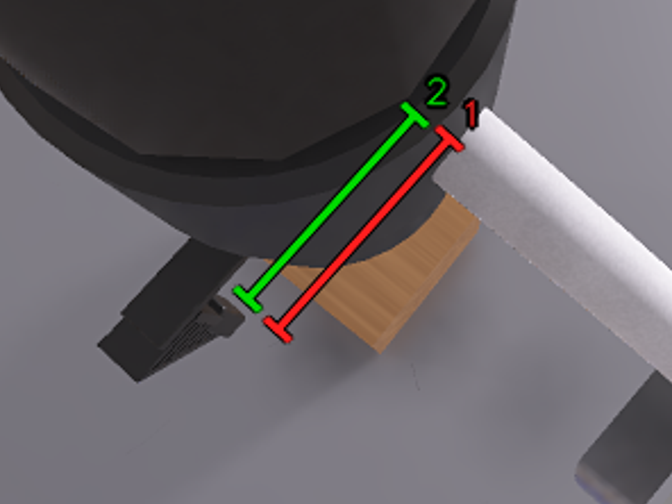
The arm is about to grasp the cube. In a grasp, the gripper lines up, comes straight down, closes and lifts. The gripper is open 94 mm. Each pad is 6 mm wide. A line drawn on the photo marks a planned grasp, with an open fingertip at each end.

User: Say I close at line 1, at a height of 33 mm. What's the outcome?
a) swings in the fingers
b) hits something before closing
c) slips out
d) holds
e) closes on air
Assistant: d
